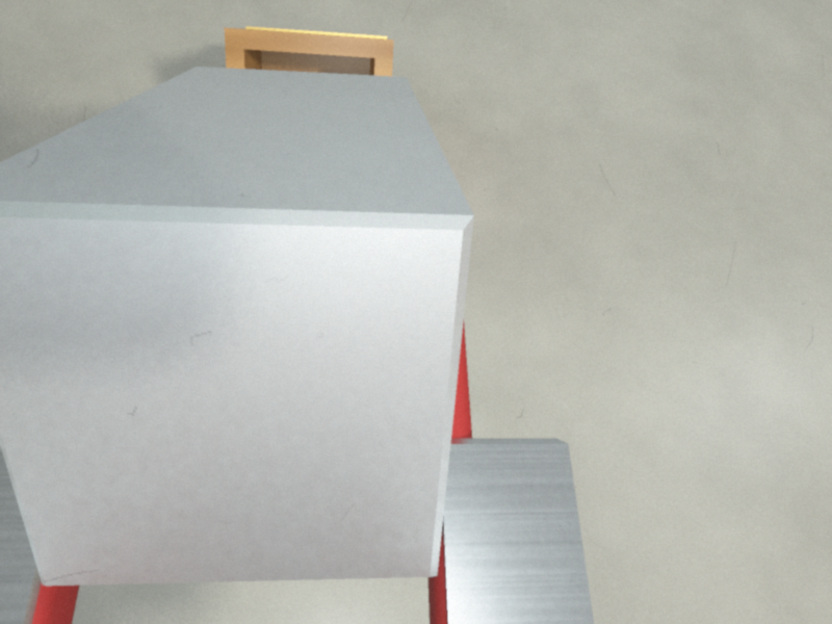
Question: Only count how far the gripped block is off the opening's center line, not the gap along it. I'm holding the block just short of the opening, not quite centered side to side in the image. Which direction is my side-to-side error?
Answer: Rightward.

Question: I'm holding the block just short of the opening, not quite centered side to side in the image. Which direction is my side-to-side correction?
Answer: Leftward.

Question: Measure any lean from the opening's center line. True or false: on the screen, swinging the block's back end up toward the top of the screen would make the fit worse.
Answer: False
